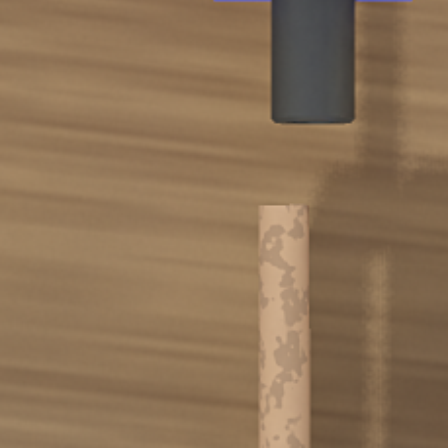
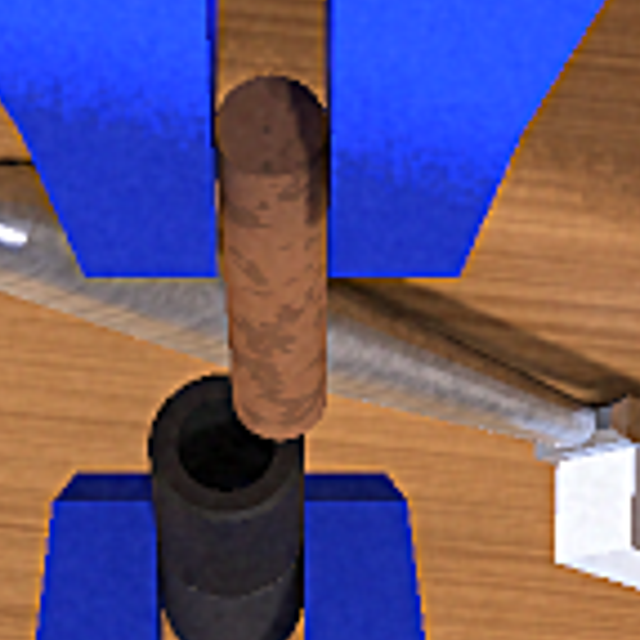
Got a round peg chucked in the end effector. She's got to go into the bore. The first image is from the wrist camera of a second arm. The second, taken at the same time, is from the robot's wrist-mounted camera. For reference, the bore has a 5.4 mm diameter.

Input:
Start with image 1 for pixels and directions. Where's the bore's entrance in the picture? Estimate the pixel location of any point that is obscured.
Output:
(313, 122)

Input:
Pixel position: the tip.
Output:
(283, 205)

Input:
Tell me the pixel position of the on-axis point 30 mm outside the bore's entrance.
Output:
(313, 429)

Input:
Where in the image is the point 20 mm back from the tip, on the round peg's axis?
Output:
(284, 411)

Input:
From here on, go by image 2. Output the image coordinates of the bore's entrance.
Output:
(226, 444)

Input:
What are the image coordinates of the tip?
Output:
(279, 394)

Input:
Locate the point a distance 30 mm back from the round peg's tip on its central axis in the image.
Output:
(272, 170)

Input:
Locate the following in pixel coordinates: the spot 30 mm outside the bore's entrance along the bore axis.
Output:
(216, 233)

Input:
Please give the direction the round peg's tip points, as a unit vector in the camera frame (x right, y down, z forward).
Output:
[0.01, 0.44, 0.90]

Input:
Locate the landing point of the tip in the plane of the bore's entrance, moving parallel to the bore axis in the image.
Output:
(280, 447)

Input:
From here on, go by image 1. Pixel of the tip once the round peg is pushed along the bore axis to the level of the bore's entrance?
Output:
(283, 122)

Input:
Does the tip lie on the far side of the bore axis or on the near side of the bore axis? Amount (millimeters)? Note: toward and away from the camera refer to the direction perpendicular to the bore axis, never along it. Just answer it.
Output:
Near side, 0.2 mm

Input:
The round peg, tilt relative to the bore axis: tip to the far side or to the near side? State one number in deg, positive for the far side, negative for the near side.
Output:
0

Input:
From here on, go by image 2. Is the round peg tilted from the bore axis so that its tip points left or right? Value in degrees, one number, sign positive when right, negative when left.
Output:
0
